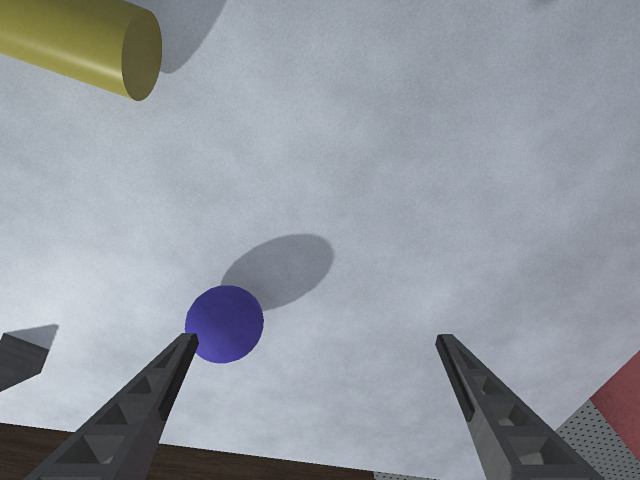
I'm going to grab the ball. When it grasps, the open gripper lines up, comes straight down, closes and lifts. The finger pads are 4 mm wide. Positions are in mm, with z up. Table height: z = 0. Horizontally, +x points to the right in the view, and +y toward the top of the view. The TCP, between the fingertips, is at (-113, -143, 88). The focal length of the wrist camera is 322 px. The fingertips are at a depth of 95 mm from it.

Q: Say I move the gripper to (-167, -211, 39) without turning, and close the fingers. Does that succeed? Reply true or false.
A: false
